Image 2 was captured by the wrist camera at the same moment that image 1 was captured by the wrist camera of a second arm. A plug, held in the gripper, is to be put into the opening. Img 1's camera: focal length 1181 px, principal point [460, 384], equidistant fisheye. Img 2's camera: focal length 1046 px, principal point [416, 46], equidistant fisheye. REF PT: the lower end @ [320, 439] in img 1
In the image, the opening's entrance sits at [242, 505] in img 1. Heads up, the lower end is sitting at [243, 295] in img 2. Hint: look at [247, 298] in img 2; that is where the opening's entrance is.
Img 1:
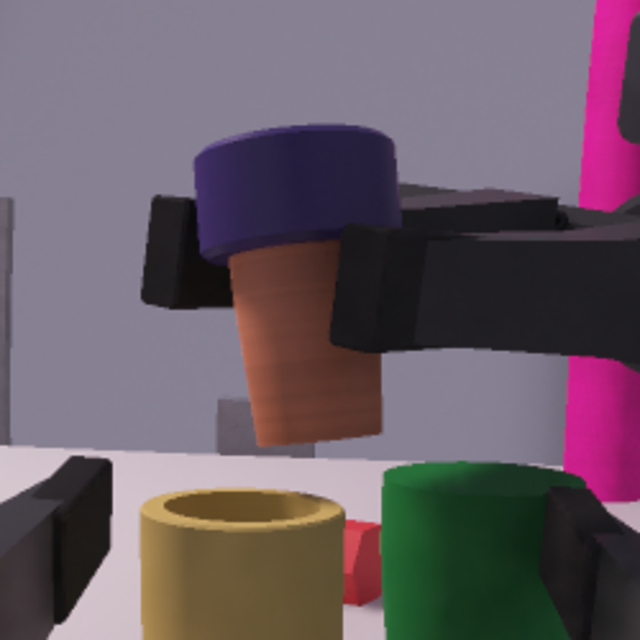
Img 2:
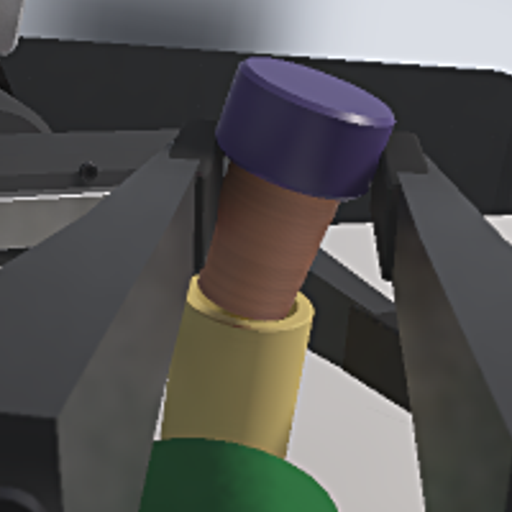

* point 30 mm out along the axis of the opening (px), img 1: [247, 263]
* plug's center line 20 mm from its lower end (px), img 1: [306, 290]
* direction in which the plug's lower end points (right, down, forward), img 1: [0.10, 1.00, 0.00]
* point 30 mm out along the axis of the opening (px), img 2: [273, 149]
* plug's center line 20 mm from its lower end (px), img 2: [280, 193]
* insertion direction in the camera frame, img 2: [-0.20, 0.97, 0.15]
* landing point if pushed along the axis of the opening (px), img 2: [237, 331]
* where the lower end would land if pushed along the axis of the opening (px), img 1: [319, 491]

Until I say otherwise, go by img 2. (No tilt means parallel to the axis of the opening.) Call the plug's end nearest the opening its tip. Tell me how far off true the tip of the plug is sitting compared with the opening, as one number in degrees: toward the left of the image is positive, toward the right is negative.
9°

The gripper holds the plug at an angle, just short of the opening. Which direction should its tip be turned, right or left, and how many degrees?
Right, 9 degrees

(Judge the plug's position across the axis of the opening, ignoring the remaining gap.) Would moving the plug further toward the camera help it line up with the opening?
No

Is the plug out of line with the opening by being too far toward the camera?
Yes

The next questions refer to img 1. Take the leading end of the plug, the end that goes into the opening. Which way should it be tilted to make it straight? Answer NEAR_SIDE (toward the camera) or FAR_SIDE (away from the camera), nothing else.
FAR_SIDE

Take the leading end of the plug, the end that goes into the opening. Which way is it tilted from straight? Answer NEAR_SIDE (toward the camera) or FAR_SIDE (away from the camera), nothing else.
NEAR_SIDE
